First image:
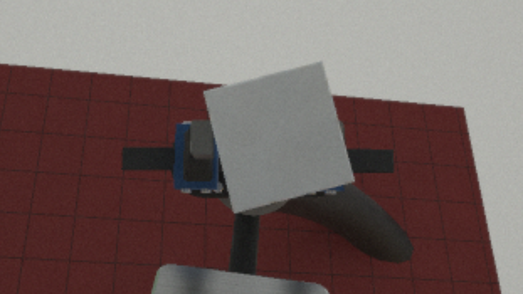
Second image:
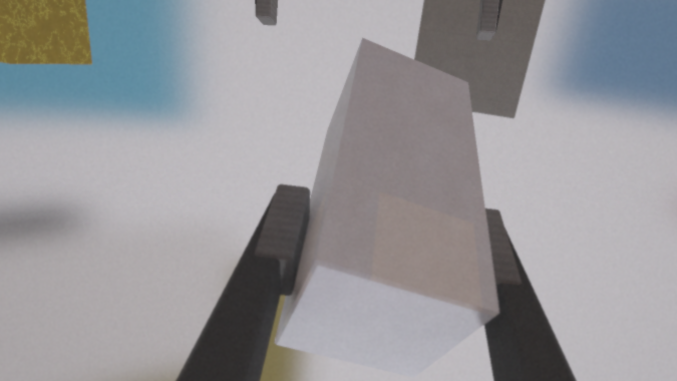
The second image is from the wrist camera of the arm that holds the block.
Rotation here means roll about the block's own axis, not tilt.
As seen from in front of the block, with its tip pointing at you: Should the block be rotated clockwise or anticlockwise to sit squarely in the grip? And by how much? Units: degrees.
Clockwise, 14.8°

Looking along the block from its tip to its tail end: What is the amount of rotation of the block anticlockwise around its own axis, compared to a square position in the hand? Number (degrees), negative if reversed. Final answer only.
14.8

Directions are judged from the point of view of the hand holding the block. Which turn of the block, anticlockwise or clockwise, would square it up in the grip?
Anticlockwise

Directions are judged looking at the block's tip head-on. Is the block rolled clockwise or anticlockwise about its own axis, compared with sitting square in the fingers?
Anticlockwise
